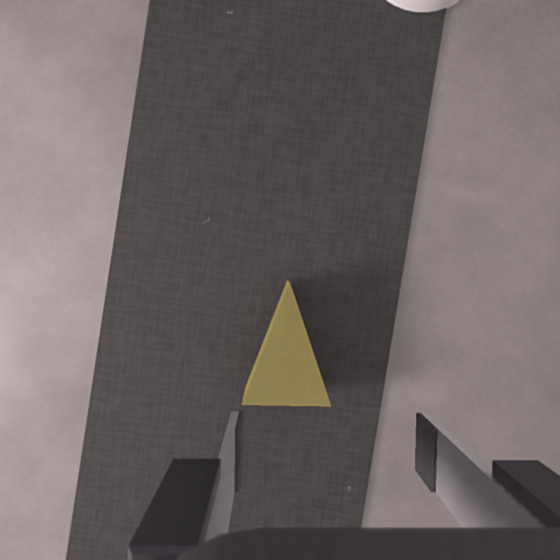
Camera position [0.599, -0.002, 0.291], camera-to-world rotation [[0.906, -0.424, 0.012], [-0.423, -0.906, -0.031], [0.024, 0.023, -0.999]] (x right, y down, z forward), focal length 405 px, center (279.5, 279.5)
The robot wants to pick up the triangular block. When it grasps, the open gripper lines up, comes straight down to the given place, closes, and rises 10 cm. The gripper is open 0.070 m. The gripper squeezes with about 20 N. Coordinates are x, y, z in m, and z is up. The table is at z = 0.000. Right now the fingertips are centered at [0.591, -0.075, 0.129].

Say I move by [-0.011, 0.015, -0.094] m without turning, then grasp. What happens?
It's held firmly, and lifts cleanly.
